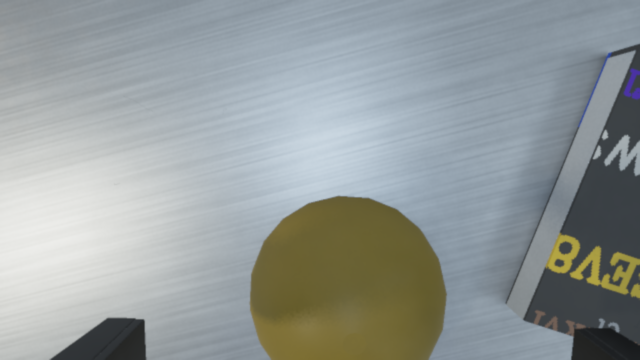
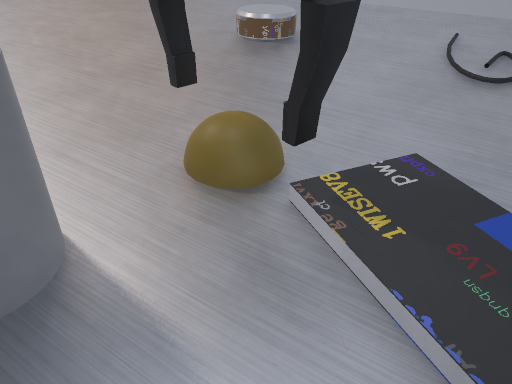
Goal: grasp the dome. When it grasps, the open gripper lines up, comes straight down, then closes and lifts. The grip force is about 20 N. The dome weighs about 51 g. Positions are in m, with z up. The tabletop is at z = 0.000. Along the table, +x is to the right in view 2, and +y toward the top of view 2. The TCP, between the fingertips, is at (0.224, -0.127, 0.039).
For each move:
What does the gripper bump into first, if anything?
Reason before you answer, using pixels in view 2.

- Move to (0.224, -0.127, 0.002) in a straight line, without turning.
Path of the gripper's tip: (233, 107) to (234, 158)
Height above the table: 0.039 m to 0.002 m
After 0.028 m, a finger hits the notebook at (290, 183).
Answer: The notebook
